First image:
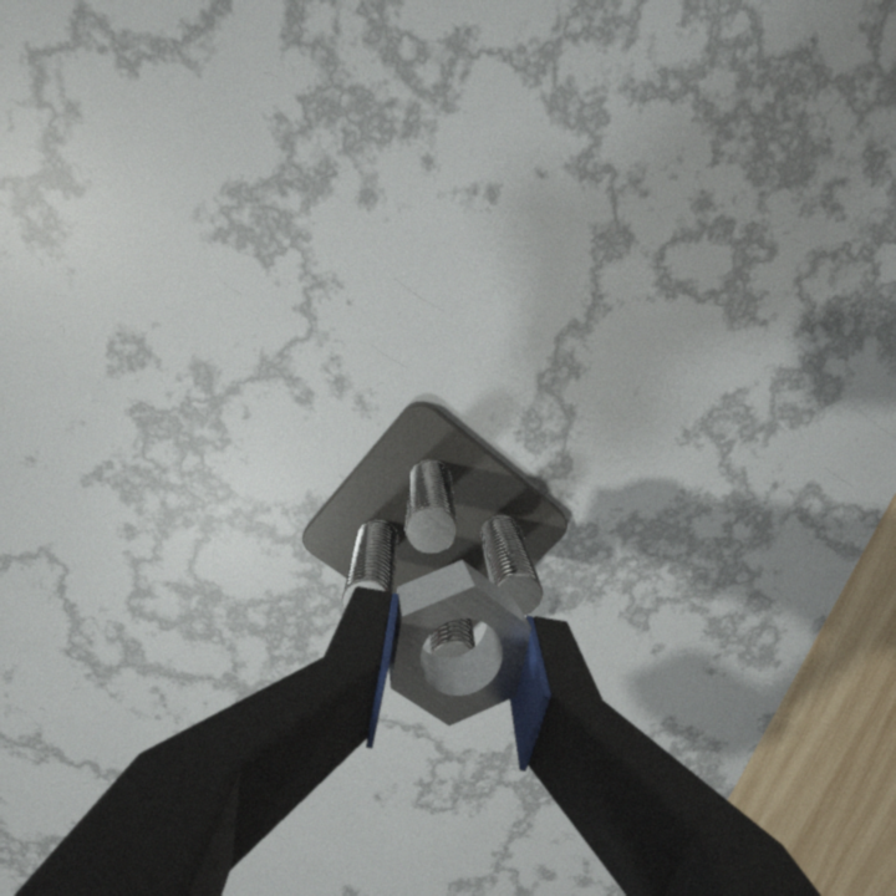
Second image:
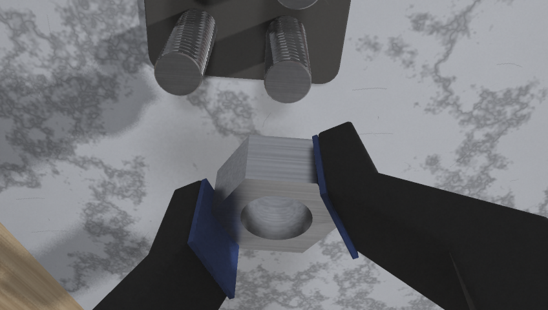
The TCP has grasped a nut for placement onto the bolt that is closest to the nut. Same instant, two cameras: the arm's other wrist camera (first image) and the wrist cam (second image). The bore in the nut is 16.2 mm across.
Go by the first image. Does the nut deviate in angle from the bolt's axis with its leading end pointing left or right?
left
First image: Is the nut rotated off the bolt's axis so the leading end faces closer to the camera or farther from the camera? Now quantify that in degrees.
7.2° farther
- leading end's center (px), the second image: (277, 174)
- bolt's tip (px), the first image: (431, 530)
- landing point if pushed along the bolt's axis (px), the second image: (277, 89)
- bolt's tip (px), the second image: (287, 83)
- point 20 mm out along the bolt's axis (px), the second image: (289, 113)
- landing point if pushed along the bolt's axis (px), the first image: (444, 530)
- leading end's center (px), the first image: (450, 623)
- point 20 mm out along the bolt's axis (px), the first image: (431, 564)
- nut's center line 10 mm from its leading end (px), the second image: (276, 206)
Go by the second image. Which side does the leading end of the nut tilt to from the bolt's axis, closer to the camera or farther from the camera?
closer
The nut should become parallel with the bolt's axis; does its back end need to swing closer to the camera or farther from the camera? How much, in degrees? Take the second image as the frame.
10.1° closer
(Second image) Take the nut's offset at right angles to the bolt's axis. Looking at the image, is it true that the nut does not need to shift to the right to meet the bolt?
No
